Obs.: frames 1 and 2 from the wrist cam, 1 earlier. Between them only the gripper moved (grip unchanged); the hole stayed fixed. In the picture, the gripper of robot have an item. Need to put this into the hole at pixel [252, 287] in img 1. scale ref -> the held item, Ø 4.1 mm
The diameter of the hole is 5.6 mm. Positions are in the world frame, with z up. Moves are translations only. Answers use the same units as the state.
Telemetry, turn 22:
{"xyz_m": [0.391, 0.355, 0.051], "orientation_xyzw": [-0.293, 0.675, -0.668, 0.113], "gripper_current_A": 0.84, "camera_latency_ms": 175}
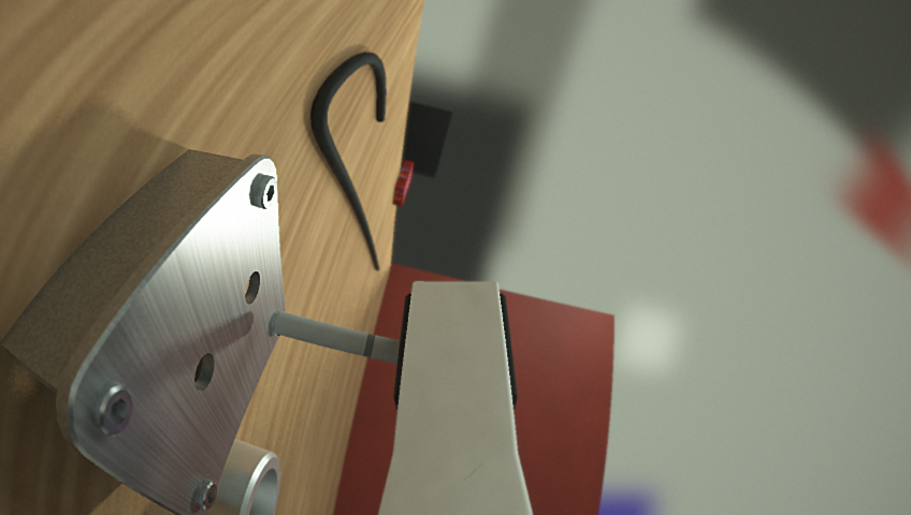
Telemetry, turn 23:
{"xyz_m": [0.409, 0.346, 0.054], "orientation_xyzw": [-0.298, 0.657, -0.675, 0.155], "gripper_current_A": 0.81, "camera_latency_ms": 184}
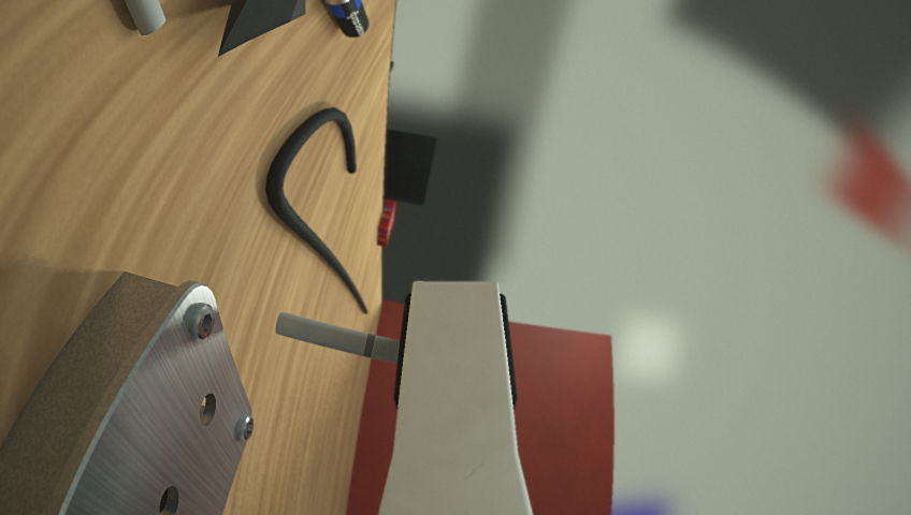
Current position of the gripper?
[0.409, 0.346, 0.054]
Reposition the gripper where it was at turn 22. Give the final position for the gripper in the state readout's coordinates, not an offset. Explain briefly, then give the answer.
Now at [0.409, 0.346, 0.054]
Move by [-0.018, 0.009, -0.003]
x: 0.409 - 0.018 = 0.391
y: 0.346 + 0.009 = 0.355
z: 0.054 - 0.003 = 0.051
Answer: [0.391, 0.355, 0.051]
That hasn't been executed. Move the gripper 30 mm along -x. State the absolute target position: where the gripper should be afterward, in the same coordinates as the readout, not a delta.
[0.379, 0.346, 0.054]
